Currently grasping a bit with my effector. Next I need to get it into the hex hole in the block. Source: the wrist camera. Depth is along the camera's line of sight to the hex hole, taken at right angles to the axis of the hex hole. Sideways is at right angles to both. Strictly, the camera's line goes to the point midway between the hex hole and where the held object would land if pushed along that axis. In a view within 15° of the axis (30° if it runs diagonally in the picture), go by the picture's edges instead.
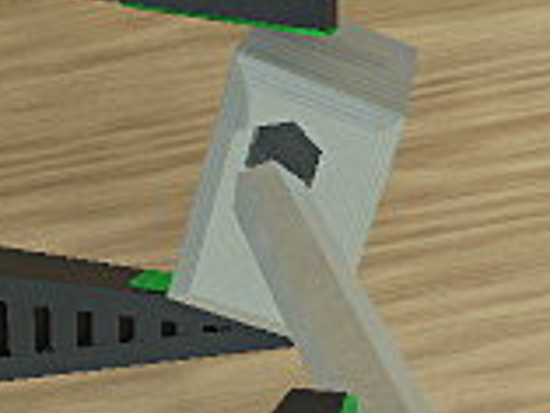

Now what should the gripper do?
Tilt the bit's tail end 18 deg left, pivoting on its tip. Turn it 9 deg clockwise, as seen from its tail end. Move the bit 0.0014 m to the near side. Then slide it straight in.
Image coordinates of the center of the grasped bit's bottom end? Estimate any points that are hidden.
[267, 193]
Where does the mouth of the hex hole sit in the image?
[283, 157]
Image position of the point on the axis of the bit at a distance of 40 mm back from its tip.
[361, 379]
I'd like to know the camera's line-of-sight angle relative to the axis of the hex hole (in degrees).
16 deg
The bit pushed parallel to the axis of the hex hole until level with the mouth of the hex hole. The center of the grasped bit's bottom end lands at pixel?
[278, 169]
